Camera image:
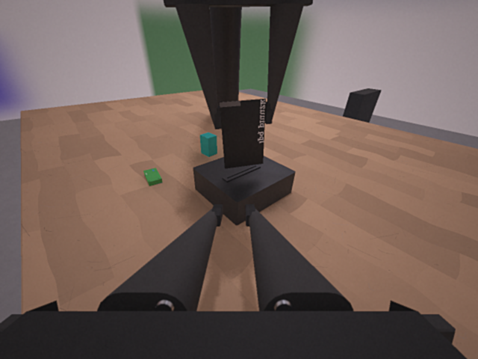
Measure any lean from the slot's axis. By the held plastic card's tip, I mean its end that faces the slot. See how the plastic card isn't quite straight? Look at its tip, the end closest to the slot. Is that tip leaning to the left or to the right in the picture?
Right

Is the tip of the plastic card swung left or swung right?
It's swung right.

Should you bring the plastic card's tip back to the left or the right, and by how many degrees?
The left, 3°

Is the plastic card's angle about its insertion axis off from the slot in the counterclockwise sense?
No.

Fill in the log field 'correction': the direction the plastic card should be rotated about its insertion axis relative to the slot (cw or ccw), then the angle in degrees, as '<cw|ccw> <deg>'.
ccw 29

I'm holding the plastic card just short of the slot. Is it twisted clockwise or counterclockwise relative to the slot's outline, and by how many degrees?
Clockwise, 29 degrees.
